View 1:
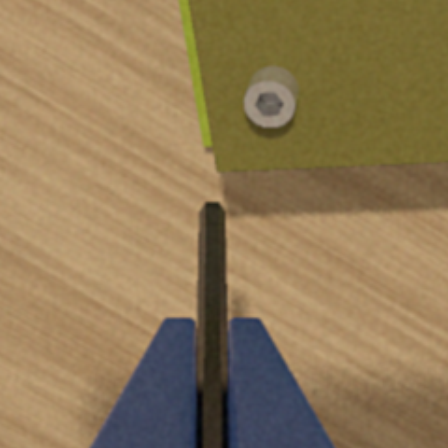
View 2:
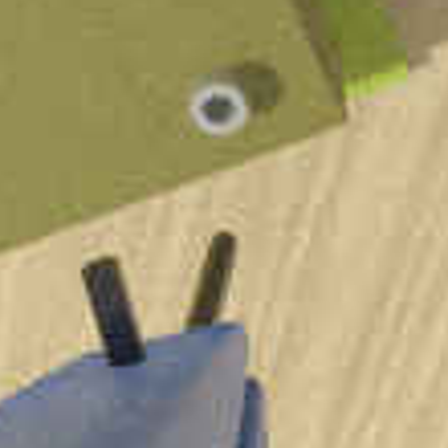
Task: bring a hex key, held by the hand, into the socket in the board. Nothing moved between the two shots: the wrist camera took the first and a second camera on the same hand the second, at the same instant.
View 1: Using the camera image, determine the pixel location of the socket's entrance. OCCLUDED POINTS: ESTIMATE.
(269, 104)
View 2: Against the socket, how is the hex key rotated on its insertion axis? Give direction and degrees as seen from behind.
Clockwise 8°
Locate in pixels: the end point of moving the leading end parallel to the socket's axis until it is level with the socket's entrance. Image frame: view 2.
(229, 130)
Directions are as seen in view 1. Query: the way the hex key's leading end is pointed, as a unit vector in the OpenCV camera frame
[-0.02, -0.52, 0.85]
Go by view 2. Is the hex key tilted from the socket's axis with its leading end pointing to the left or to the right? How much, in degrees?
5° right
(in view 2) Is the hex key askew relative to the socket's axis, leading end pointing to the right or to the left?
Right
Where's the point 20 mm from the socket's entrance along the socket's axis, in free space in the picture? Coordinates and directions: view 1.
(247, 177)
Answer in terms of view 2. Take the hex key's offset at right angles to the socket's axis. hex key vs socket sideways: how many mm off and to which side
1.4 mm, right
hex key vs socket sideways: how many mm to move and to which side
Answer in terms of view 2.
1.4 mm, left
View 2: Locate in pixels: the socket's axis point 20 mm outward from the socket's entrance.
(214, 188)
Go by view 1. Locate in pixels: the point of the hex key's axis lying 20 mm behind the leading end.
(212, 309)
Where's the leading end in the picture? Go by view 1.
(212, 211)
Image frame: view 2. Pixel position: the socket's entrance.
(218, 109)
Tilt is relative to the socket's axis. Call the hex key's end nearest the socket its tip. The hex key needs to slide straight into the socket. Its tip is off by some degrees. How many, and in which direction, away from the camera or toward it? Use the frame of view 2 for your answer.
9 degrees, away from the camera.
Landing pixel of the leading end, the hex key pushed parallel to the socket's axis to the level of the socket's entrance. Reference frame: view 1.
(247, 106)
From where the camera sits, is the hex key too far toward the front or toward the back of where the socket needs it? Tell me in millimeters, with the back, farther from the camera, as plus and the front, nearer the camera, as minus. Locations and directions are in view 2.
+2.6 mm
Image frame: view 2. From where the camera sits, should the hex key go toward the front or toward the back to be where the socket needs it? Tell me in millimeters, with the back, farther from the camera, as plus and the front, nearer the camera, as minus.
-2.6 mm
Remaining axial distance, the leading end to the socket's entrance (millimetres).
27.4 mm
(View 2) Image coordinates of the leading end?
(224, 243)
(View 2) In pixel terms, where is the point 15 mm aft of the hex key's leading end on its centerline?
(210, 297)
